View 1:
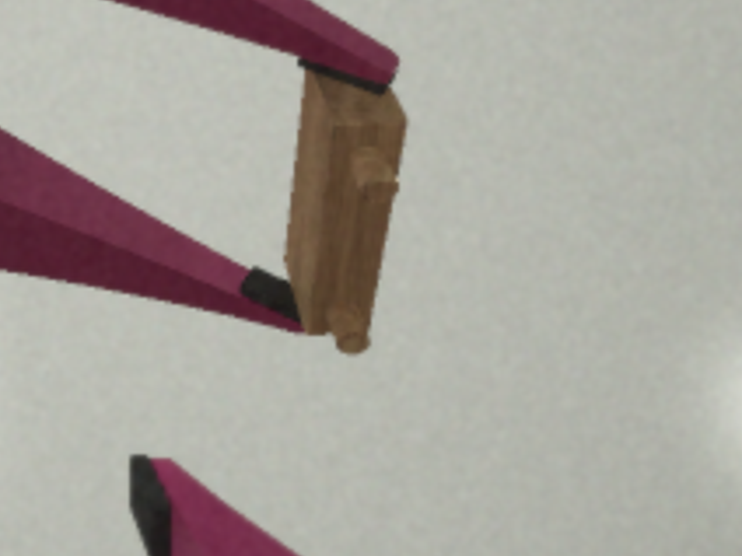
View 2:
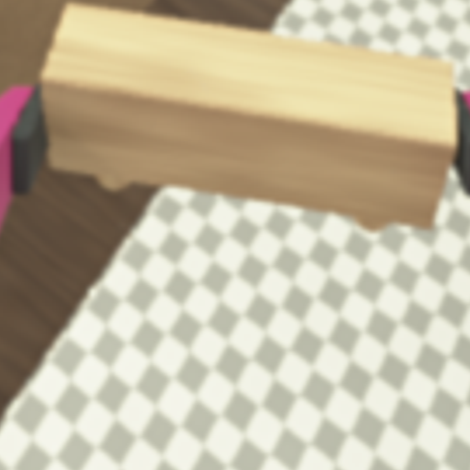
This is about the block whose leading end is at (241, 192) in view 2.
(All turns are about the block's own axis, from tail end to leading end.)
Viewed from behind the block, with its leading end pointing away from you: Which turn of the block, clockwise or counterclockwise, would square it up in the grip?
counterclockwise

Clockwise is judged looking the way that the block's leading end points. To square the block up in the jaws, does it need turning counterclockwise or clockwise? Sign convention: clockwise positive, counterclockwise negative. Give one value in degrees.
-8

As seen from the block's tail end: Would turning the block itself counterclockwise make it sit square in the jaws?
yes
